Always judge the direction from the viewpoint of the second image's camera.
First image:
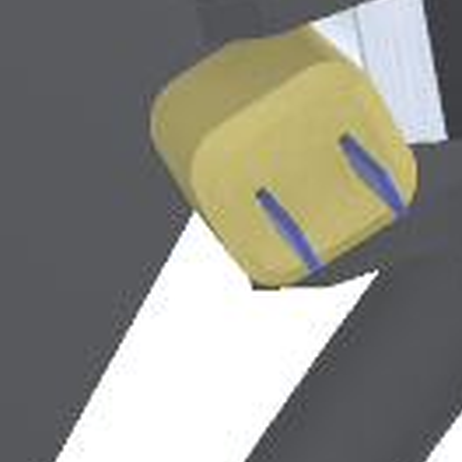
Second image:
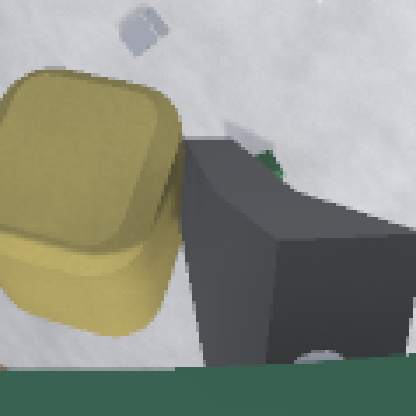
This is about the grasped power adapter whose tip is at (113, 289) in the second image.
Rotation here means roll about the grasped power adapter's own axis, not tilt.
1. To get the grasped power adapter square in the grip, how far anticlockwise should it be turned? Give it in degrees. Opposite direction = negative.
19
